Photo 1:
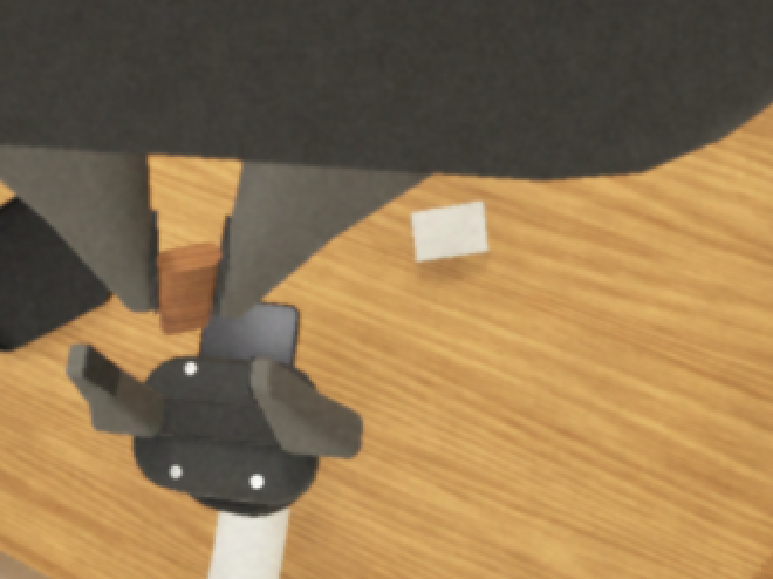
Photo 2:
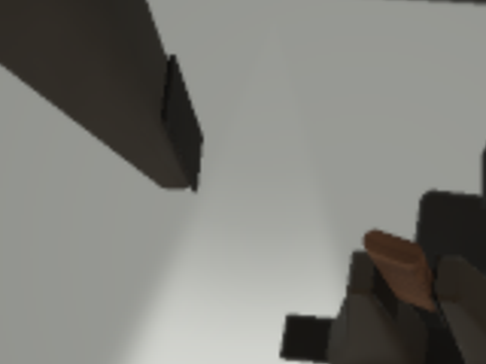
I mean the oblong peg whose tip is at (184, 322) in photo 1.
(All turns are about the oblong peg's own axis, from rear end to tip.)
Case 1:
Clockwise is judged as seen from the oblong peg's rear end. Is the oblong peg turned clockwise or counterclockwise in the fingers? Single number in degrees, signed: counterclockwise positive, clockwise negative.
15
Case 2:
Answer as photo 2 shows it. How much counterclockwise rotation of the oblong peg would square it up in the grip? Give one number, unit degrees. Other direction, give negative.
15
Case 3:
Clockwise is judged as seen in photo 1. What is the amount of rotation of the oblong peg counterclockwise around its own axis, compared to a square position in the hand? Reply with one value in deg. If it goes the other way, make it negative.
15
